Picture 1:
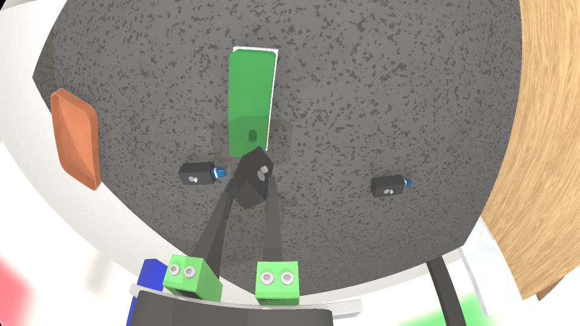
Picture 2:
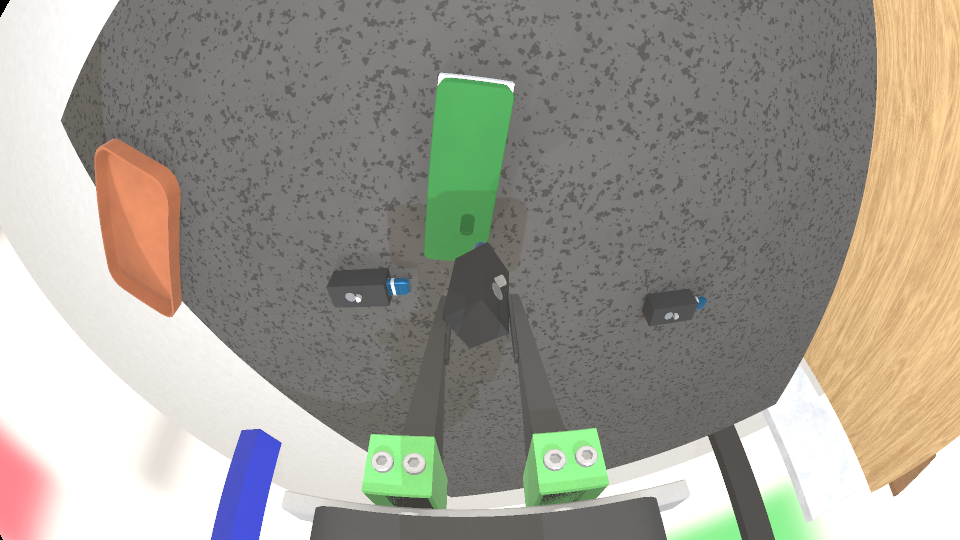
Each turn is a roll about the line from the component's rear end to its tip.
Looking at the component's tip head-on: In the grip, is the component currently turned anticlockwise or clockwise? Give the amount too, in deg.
Clockwise, 32°
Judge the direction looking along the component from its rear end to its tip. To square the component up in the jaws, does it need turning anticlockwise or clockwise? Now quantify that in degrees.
Clockwise, 32°
